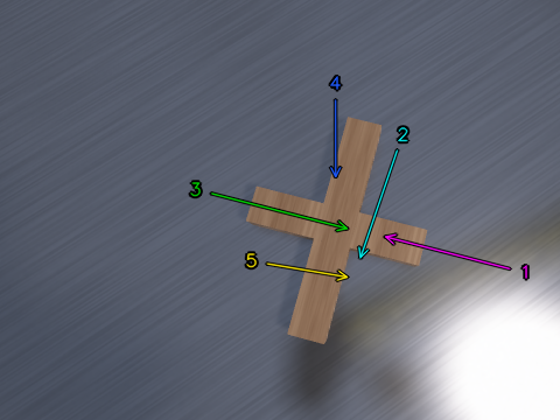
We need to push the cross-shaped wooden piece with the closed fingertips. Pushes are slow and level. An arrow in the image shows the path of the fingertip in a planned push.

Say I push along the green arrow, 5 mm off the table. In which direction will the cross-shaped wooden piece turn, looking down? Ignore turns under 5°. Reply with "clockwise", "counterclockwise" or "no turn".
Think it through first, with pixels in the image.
The push goes from (211, 193) to (346, 228).
In the image, it goes mostly right.
The center of mass is at (337, 227).
The push's line passes through the center of mass.
Pushing right, through the center of mass, slides it with almost no turn.
Answer: no turn
